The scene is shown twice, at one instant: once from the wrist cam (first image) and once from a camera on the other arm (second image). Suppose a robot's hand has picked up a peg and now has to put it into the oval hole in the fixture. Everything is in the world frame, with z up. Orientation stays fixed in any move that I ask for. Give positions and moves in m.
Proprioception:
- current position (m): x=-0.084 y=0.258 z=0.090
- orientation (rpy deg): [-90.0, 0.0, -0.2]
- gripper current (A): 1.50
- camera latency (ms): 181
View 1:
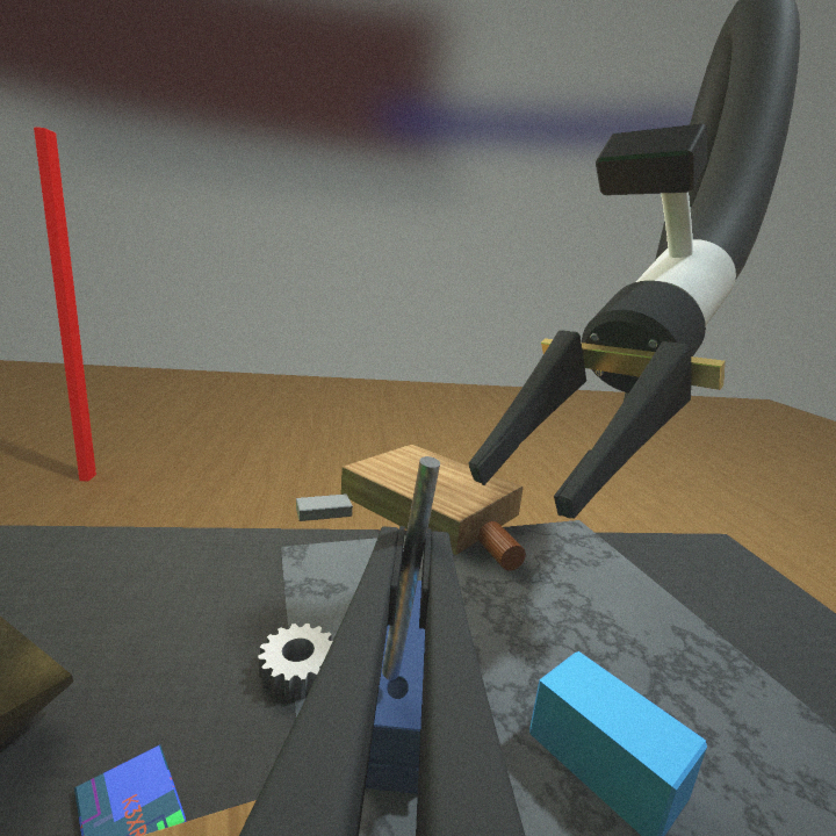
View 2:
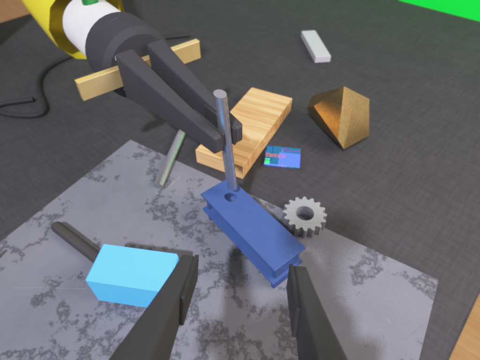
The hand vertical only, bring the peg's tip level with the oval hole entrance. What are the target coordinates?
x=-0.084 y=0.258 z=0.081
